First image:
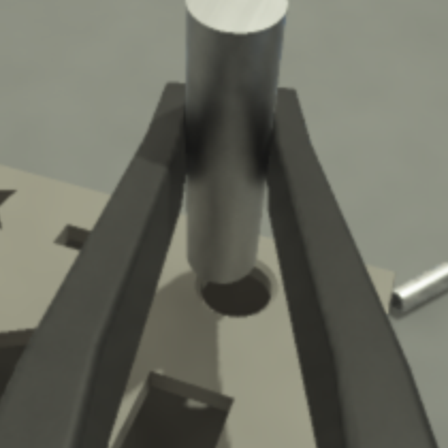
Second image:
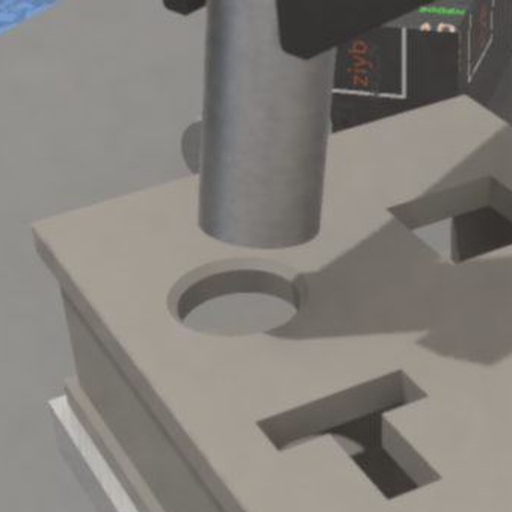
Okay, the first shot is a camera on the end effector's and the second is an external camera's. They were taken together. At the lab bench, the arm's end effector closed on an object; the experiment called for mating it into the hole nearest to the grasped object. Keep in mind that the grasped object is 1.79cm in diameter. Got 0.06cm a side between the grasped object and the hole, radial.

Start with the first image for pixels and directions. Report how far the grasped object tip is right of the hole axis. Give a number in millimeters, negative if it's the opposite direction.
-4.3
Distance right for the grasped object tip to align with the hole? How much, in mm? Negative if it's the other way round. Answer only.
4.3
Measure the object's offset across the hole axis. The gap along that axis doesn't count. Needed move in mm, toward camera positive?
-1.7 mm
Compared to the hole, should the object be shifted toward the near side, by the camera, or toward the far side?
Toward the far side, 1.7 mm.
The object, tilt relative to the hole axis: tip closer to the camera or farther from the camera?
farther
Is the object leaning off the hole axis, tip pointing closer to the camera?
no
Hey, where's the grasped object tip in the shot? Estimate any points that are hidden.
(221, 252)
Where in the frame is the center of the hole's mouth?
(236, 284)
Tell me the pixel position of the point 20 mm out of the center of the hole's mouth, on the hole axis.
(240, 229)
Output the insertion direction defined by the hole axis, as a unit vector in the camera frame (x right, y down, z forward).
[-0.05, 0.83, 0.56]
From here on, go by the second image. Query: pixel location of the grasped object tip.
(258, 224)
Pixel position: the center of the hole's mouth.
(238, 295)
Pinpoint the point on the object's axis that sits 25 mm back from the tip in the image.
(270, 52)
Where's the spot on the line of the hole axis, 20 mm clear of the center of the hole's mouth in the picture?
(226, 178)
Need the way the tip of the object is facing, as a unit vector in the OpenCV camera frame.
[-0.07, 0.85, 0.52]
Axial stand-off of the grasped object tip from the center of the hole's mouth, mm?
13.4 mm
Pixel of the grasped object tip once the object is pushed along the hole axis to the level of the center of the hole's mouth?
(265, 301)
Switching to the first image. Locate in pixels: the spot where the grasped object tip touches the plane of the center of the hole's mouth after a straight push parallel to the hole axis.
(219, 288)
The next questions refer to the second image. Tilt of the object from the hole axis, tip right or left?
left
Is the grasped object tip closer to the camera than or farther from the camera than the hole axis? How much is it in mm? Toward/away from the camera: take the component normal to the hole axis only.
closer, 2.3 mm
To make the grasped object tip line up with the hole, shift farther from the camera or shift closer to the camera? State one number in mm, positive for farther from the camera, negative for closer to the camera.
2.3
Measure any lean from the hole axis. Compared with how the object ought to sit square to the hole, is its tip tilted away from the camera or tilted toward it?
Toward it
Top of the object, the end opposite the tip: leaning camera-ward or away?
Away
